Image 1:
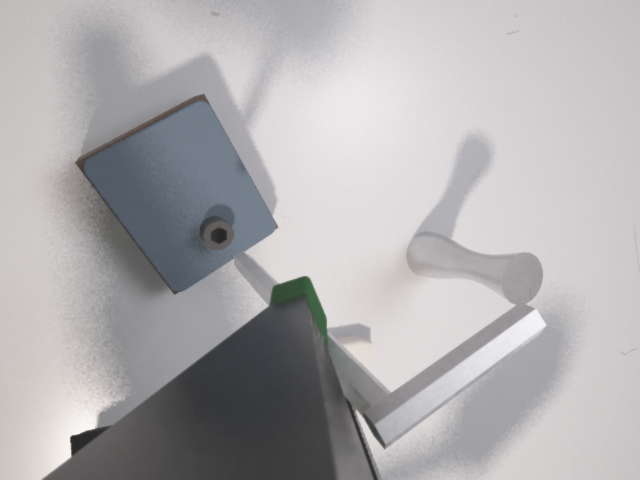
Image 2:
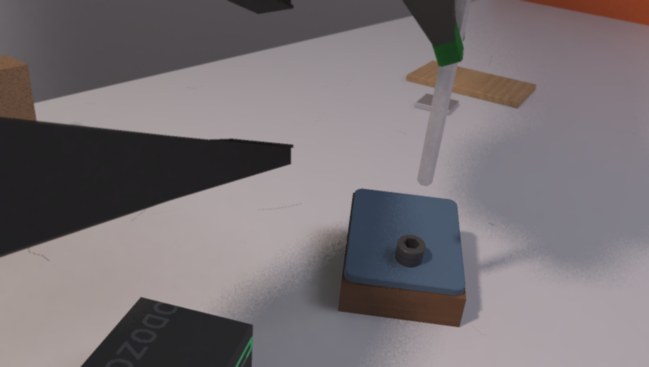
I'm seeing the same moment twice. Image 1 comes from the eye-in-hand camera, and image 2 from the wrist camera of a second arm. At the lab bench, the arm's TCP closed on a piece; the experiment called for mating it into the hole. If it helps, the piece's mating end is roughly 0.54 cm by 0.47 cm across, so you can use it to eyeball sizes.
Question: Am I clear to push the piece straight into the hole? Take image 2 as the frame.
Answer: Not yet. Roll the piece 5.9° counterclockwise, as seen from its rear end. Then push it straight in.
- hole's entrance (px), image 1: [219, 235]
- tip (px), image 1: [241, 260]
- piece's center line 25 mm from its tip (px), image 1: [269, 290]
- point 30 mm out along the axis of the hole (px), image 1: [242, 261]
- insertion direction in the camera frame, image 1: [-0.43, -0.25, 0.87]
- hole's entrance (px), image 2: [411, 243]
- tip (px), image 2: [424, 182]
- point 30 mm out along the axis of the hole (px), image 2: [424, 179]
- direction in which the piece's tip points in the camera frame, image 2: [-0.07, 0.81, 0.58]
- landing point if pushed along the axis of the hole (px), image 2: [411, 243]
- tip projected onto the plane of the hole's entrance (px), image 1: [219, 235]
